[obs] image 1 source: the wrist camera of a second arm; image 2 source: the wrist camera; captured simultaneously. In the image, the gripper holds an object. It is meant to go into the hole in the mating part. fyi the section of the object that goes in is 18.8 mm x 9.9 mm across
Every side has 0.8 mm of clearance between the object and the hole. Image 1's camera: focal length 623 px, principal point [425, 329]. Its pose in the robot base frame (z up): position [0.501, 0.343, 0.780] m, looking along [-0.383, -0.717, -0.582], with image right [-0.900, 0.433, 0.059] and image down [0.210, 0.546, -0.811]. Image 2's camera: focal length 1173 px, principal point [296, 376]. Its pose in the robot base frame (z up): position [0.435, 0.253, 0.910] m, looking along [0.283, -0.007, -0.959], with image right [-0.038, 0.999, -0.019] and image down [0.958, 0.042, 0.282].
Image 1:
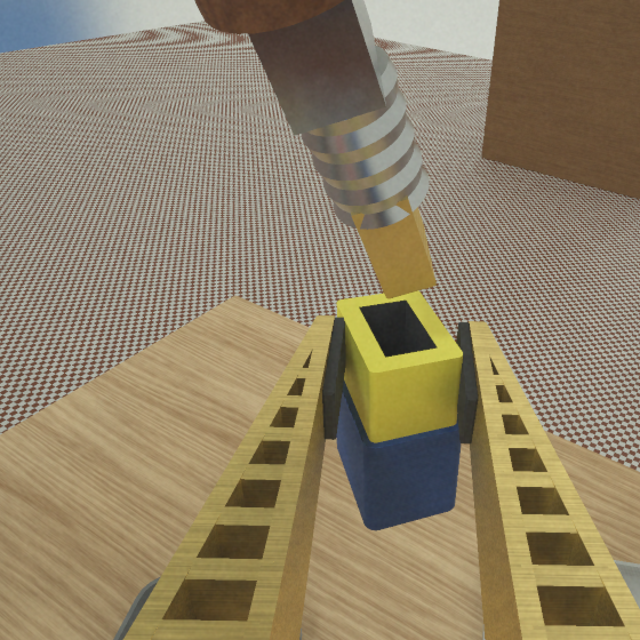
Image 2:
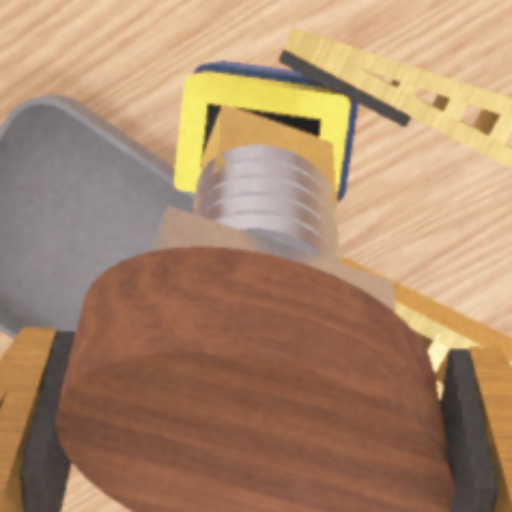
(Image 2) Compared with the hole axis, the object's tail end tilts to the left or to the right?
right

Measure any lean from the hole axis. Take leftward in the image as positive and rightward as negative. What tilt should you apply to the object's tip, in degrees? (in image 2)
-4°

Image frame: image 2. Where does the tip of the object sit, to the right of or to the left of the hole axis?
right

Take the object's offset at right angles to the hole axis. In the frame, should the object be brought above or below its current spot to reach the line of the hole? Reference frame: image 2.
Below

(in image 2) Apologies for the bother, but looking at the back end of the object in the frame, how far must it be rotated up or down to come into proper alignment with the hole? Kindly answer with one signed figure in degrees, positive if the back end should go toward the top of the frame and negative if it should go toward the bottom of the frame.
+21°

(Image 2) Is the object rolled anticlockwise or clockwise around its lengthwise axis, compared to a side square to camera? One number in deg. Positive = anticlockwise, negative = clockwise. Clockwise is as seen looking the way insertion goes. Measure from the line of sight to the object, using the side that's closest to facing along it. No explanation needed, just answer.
-19

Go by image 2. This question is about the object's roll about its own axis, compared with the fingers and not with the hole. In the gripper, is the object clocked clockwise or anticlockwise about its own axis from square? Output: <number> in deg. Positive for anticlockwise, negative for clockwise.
-18

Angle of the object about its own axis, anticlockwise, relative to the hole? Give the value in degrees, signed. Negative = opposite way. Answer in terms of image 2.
-14
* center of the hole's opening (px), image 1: [396, 326]
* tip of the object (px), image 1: [407, 263]
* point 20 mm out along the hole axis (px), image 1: [398, 243]
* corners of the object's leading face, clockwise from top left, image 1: [381, 242], [424, 230], [435, 285], [388, 299]
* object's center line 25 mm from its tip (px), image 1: [367, 156]
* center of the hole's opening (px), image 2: [260, 143]
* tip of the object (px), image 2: [267, 148]
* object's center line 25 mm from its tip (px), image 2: [265, 226]
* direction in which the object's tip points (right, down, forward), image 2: [-0.01, -0.61, 0.79]
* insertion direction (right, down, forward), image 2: [0.06, -0.28, 0.96]
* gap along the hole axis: 17 mm
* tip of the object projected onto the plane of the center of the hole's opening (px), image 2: [275, 139]
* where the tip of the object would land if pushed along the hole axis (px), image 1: [405, 331]
